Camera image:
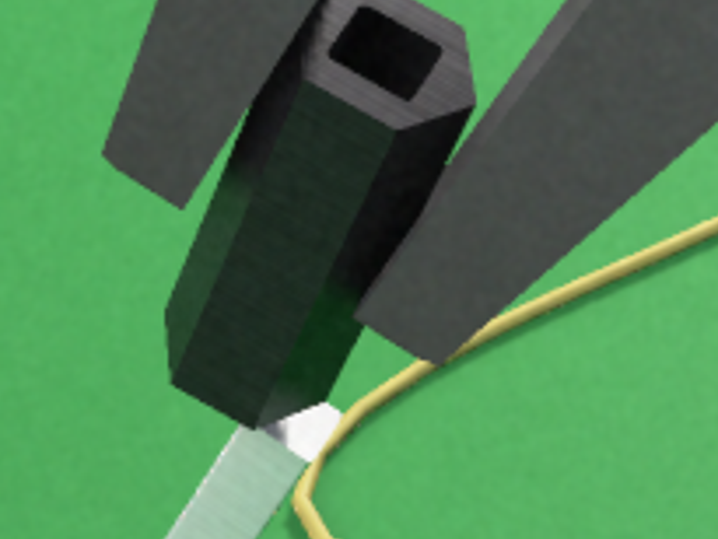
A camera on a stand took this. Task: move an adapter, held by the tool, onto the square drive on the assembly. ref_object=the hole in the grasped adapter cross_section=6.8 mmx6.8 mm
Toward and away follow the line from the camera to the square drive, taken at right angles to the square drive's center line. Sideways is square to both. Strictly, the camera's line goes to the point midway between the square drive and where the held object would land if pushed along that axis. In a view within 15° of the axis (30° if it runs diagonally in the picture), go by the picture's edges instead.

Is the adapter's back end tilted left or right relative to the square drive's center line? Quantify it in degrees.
left, 5°
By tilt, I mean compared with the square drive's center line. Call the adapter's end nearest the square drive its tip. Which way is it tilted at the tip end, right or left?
right
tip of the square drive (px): (294, 416)
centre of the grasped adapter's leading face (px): (243, 358)
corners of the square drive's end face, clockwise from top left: (277, 369), (343, 414), (311, 463), (243, 417)
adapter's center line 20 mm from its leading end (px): (320, 192)
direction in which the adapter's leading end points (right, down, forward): [-0.29, 0.57, 0.77]
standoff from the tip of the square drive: 2 mm
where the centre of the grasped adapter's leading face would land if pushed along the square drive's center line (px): (233, 375)
